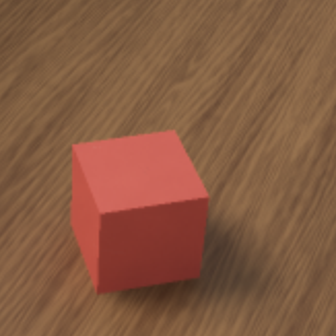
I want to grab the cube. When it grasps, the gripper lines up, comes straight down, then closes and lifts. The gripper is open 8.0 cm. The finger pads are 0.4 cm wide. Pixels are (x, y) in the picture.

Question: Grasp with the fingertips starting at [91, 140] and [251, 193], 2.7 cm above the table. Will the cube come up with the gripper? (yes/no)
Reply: no
